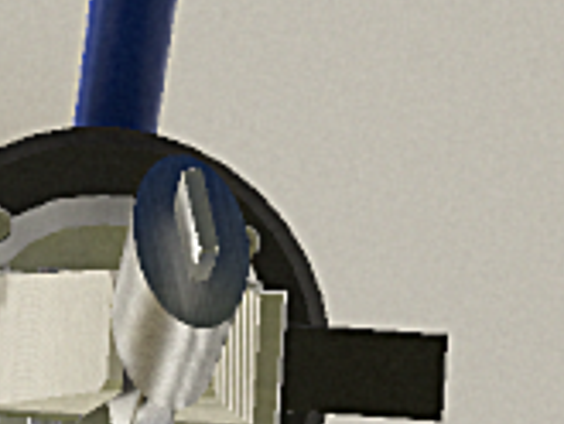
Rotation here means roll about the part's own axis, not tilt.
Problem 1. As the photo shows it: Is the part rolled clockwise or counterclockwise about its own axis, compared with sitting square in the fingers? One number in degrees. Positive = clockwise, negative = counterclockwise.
-14

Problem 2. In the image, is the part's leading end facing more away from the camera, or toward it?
toward

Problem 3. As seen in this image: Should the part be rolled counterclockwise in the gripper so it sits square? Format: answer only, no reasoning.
no
